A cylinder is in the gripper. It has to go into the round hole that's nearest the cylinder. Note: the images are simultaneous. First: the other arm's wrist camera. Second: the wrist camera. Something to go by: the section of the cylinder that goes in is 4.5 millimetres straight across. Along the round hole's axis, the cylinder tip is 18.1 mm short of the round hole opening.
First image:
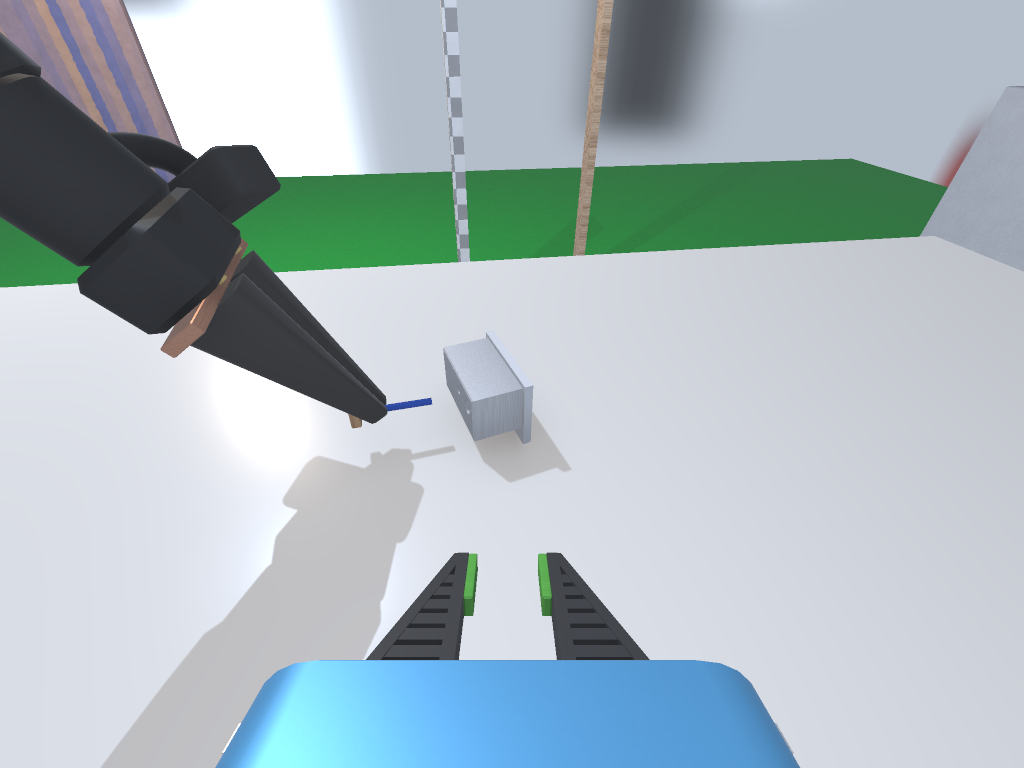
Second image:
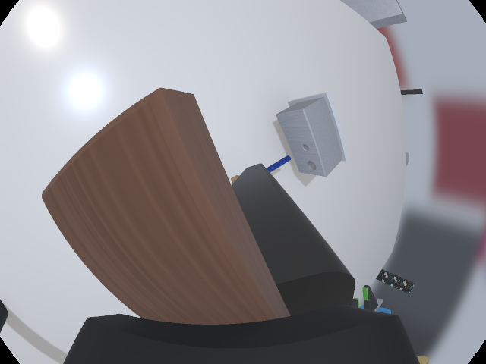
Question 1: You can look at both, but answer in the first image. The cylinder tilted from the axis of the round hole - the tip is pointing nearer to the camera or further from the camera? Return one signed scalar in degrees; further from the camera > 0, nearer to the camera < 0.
-5

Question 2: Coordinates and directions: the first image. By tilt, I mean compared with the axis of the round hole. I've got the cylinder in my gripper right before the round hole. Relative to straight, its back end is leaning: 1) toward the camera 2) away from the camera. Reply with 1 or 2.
2

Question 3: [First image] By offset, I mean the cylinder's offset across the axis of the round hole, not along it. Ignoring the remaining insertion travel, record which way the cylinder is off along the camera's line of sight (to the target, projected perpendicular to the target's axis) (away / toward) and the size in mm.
Away, 2.8 mm

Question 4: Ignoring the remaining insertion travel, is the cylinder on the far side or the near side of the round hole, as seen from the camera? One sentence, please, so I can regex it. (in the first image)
It is on the far side.

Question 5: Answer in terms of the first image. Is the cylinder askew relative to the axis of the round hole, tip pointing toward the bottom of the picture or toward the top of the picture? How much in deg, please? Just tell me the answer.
Down, 6°

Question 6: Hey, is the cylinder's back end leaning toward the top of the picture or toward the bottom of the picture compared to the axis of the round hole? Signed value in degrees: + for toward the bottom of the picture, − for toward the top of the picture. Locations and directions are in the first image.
-6

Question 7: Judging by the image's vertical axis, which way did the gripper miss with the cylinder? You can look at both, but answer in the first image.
Down
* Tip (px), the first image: (431, 401)
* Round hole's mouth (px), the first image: (458, 389)
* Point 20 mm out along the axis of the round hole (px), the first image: (428, 397)
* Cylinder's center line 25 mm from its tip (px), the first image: (392, 407)
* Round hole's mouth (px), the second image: (305, 147)
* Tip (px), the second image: (288, 157)
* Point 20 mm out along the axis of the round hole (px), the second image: (290, 159)
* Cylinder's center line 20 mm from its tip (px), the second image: (271, 168)
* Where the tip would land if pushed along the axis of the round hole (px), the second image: (302, 147)
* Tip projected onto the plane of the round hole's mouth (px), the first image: (458, 394)
